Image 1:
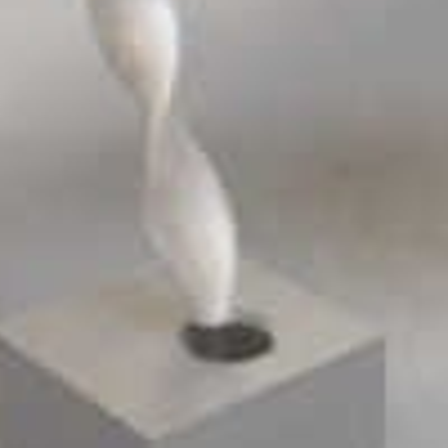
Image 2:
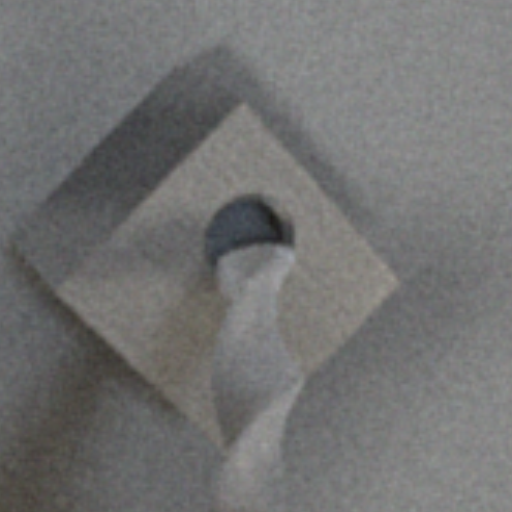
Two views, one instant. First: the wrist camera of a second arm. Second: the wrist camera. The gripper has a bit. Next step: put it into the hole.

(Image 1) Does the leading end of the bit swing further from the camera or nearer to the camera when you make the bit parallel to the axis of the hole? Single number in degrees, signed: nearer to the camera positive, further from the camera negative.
-23
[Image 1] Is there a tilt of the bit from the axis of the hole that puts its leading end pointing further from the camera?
no
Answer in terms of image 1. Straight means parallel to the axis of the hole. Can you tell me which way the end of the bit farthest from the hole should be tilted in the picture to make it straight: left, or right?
Right
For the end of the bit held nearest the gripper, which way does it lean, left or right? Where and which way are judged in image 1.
left
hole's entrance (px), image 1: [230, 336]
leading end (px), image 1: [215, 319]
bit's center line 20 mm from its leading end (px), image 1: [181, 191]
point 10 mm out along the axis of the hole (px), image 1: [229, 277]
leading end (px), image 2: [255, 260]
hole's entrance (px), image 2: [249, 242]
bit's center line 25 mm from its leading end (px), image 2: [257, 355]
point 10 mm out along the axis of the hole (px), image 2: [274, 260]
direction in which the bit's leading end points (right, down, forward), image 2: [0.05, -0.58, 0.81]
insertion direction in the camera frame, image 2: [-0.32, -0.34, 0.88]
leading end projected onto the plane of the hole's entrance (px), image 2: [248, 255]
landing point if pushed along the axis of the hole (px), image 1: [215, 335]
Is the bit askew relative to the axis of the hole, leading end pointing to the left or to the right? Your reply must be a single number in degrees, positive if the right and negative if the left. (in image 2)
21
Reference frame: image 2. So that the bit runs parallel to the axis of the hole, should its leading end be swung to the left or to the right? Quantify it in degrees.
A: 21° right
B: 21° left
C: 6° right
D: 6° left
B
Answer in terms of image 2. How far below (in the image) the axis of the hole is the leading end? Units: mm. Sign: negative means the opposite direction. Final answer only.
2.3
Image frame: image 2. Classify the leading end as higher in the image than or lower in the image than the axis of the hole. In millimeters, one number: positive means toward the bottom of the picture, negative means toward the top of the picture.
2.3
